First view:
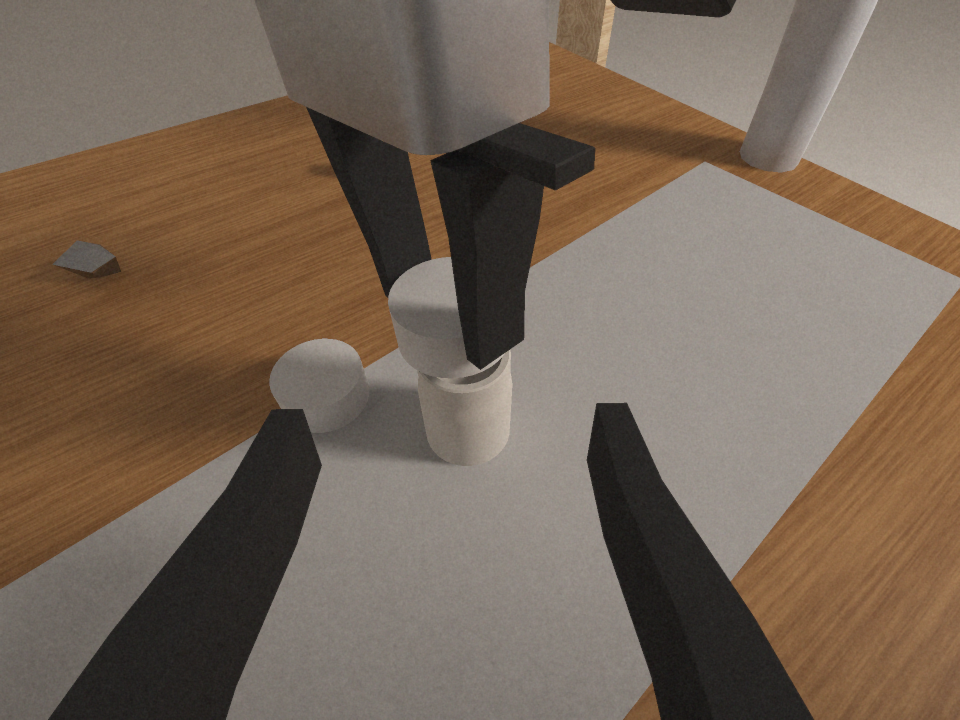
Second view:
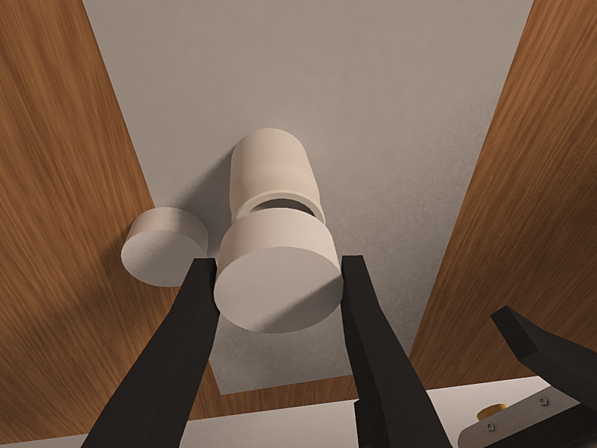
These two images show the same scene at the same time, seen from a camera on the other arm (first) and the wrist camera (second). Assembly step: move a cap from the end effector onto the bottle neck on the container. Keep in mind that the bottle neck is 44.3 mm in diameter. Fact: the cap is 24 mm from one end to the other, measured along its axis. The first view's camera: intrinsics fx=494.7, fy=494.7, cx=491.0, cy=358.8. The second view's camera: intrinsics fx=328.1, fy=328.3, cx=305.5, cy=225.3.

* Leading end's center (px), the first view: (454, 334)
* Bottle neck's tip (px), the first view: (463, 352)
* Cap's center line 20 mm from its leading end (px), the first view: (450, 301)
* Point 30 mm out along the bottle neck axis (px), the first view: (460, 306)
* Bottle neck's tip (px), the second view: (279, 231)
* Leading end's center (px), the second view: (278, 253)
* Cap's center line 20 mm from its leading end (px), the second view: (280, 288)
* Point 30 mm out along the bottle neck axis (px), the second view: (286, 278)
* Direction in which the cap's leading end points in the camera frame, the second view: [-0.11, -0.61, 0.78]
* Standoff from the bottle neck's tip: 12.6 mm
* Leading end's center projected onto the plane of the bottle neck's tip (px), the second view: (275, 235)
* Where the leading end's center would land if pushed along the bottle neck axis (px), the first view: (456, 353)

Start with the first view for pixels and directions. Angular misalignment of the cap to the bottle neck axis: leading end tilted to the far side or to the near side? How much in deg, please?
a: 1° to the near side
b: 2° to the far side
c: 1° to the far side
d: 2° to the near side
d

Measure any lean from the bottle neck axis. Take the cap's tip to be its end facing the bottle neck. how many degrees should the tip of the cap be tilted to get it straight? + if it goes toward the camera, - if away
-2°
